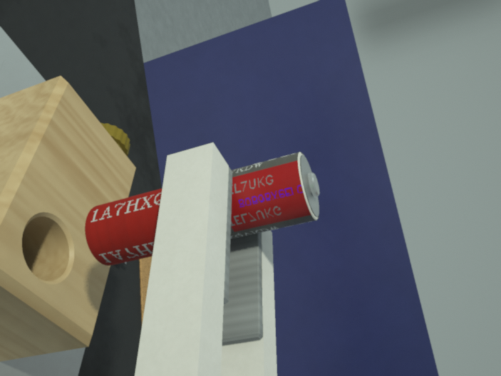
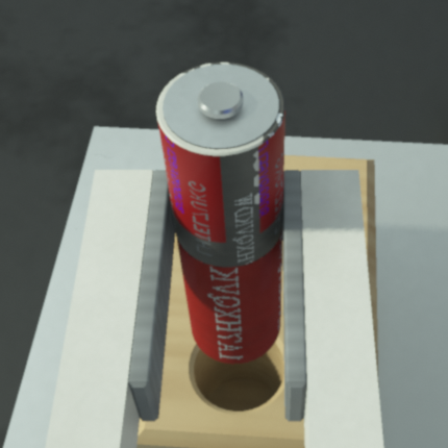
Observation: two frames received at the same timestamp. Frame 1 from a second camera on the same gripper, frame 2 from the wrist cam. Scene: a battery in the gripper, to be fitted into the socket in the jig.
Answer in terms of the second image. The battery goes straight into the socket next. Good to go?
Yes. It's lined up and straight, so guide it straight in.
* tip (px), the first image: [103, 235]
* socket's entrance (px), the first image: [49, 247]
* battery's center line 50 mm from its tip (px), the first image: [310, 185]
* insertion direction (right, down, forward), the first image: [-0.93, 0.23, 0.29]
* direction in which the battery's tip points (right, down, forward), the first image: [-0.93, 0.23, 0.29]
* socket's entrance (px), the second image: [239, 365]
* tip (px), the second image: [236, 323]
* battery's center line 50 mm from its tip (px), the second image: [220, 104]
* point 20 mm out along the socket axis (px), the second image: [235, 308]
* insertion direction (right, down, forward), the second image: [0.00, 0.63, 0.78]
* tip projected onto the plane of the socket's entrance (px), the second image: [239, 367]
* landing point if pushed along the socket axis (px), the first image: [49, 248]
